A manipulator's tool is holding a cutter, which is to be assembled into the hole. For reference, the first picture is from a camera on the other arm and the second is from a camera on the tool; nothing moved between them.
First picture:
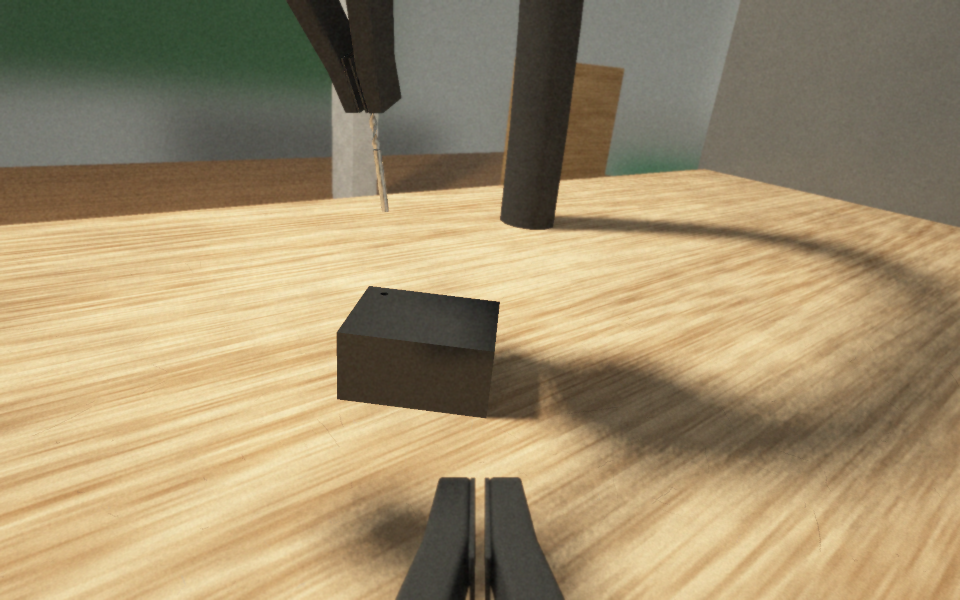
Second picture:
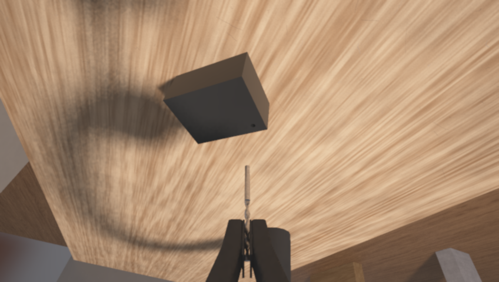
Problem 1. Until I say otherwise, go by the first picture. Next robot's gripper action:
Tilt the cutter's rear end 9° right and 2° to the far side, pivoting on its leading end. Move the cutter 1 mm right and 1 mm to the far side. Then slide it straight in.
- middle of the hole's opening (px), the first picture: (384, 293)
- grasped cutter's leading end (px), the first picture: (385, 211)
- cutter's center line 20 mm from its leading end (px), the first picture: (379, 165)
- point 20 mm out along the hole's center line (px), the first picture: (385, 253)
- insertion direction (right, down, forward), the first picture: [-0.10, 0.91, 0.40]
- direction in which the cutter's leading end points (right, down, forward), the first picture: [0.06, 0.89, 0.46]
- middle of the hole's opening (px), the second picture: (253, 125)
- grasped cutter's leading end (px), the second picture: (247, 166)
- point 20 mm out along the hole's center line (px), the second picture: (250, 145)
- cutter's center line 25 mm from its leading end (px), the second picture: (247, 198)
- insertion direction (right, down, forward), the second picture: [0.11, -0.74, 0.67]
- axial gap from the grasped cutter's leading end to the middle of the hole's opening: 39 mm
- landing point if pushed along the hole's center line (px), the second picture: (253, 124)
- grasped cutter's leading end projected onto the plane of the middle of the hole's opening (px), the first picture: (383, 294)
